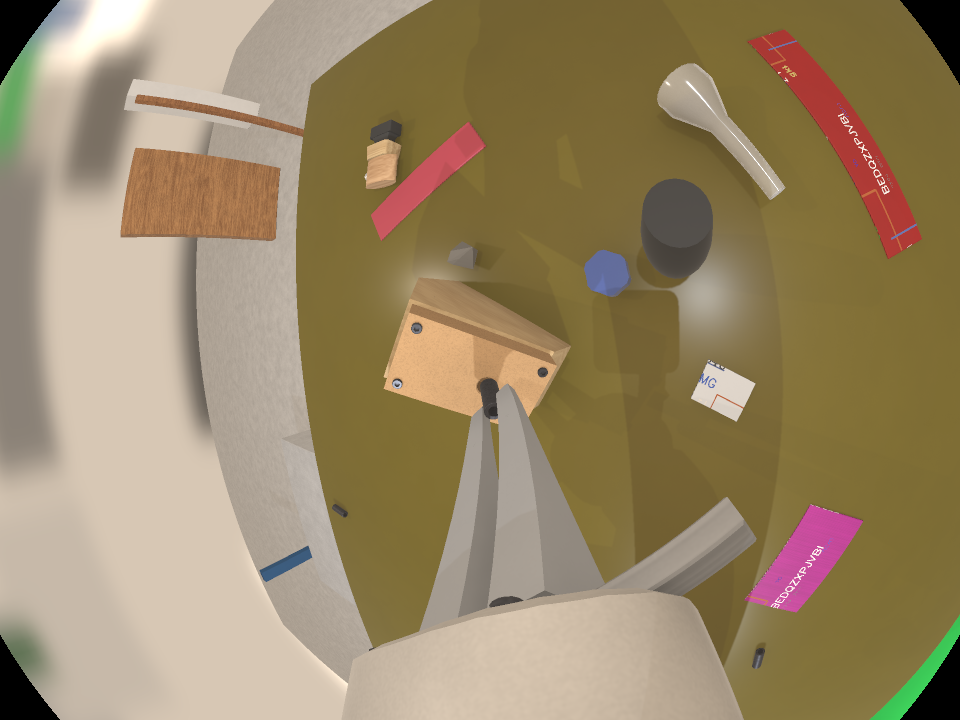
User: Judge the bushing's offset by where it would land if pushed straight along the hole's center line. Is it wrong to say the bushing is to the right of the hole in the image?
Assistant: No
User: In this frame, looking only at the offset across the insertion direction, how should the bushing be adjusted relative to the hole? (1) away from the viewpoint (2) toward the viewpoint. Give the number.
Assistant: 1
